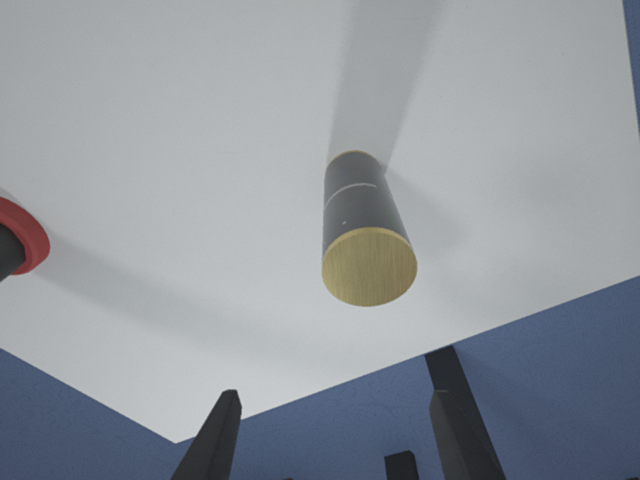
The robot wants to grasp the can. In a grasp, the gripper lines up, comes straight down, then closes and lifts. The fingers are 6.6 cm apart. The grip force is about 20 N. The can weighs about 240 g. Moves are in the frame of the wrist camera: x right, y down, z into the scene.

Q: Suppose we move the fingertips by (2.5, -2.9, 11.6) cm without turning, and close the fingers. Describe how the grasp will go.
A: It slips out as the fingers close.

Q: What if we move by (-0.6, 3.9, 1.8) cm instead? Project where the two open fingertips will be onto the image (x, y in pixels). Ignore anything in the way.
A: (235, 472) and (398, 474)

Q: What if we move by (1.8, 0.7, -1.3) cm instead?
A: (287, 441) and (507, 443)
